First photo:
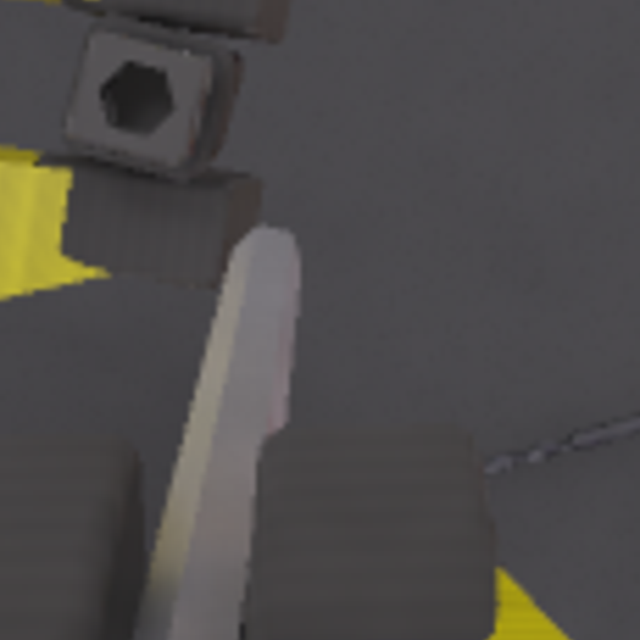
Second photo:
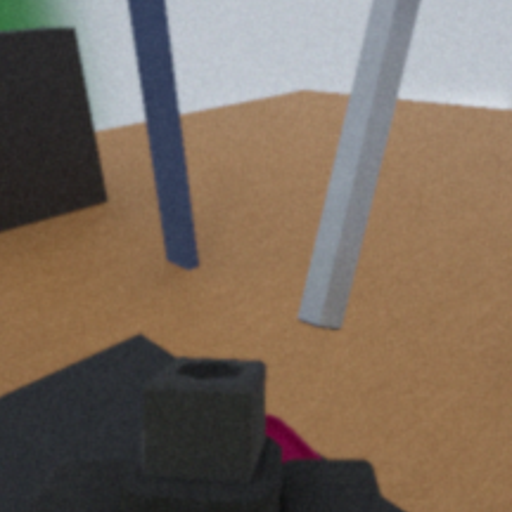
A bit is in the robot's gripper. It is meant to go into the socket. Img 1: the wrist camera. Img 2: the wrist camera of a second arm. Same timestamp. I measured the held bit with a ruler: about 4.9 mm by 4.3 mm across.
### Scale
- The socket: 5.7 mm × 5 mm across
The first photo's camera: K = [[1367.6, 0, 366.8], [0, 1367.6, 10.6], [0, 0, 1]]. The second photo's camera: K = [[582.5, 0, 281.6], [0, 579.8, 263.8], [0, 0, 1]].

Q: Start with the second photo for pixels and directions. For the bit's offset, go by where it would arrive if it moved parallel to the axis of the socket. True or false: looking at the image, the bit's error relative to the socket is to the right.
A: True

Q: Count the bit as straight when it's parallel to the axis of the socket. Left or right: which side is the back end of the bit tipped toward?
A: Right

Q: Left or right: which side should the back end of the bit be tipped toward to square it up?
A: Left

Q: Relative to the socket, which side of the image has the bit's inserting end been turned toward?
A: Left

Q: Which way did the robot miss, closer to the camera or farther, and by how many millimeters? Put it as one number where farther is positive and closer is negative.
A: +10.9 mm

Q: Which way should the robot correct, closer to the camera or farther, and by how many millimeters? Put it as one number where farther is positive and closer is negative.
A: -10.9 mm
